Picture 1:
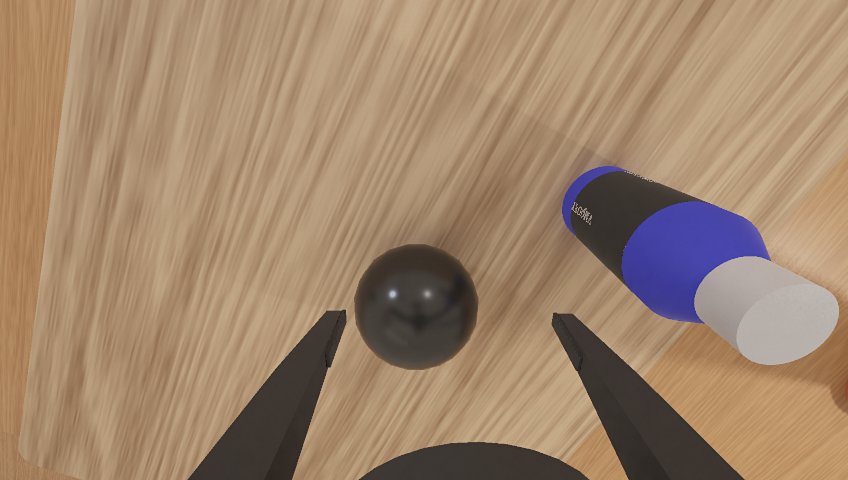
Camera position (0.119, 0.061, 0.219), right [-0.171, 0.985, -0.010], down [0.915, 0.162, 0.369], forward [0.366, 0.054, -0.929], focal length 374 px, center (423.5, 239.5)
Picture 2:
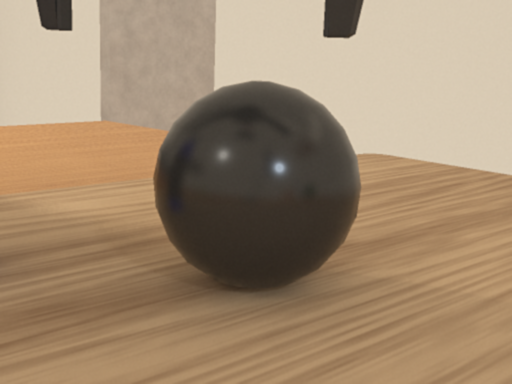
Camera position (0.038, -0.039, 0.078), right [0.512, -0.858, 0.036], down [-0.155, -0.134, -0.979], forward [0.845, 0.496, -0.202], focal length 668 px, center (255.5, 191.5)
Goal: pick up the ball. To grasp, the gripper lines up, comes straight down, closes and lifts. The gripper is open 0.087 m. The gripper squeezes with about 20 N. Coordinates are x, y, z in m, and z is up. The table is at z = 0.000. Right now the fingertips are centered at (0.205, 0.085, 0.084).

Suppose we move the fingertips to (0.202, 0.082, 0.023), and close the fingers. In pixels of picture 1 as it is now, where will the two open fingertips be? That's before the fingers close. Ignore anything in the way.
(363, 251) and (515, 252)

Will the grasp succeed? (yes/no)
no

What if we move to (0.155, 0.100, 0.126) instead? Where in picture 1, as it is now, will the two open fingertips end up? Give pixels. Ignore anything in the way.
(387, 256) and (709, 260)

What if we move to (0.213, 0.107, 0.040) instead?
(400, 288) and (561, 290)
